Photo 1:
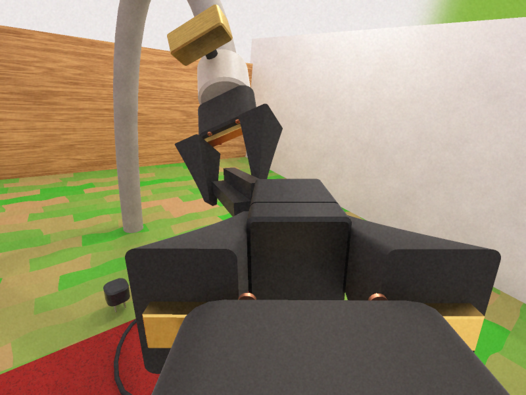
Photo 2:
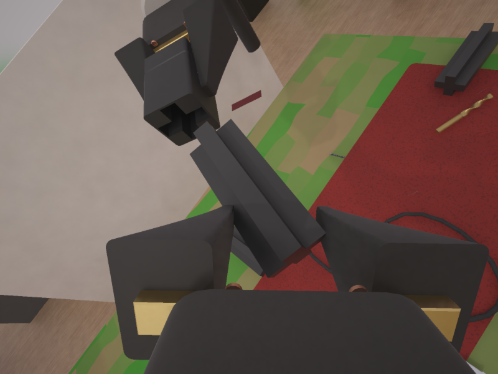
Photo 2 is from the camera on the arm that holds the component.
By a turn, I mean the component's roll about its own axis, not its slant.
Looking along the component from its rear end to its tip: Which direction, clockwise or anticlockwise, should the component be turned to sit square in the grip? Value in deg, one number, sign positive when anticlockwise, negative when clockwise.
-24
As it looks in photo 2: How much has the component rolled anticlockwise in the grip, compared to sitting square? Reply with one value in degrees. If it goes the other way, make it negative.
+24
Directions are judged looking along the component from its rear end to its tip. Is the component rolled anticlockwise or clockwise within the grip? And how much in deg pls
anticlockwise, 24°
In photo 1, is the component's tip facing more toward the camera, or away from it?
toward
